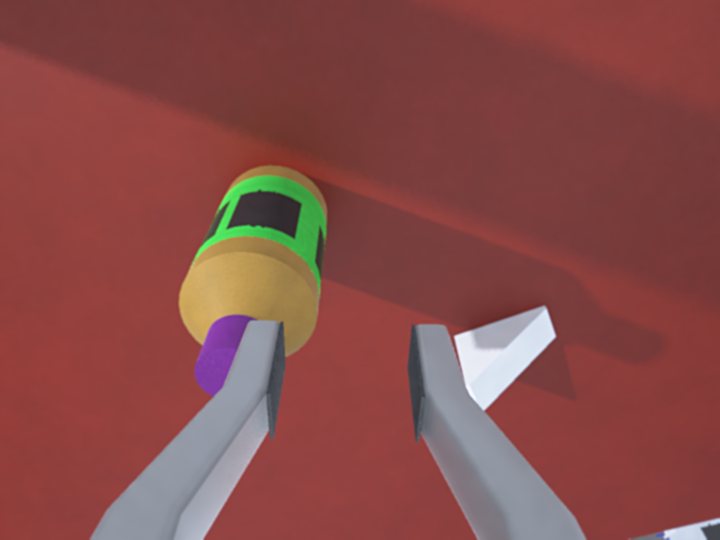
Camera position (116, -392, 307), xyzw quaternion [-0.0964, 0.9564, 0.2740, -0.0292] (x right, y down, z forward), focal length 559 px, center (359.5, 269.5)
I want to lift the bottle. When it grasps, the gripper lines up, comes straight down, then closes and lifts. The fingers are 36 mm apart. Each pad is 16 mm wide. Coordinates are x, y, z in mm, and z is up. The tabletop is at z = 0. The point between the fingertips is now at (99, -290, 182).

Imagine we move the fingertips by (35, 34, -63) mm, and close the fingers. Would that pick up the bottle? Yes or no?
No

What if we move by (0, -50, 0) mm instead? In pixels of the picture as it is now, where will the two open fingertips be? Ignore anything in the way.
(311, 186) and (459, 191)

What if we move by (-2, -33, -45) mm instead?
(318, 177) and (429, 180)

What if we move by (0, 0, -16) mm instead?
(290, 310) and (405, 312)

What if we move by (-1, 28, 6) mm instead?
(272, 426) and (390, 429)
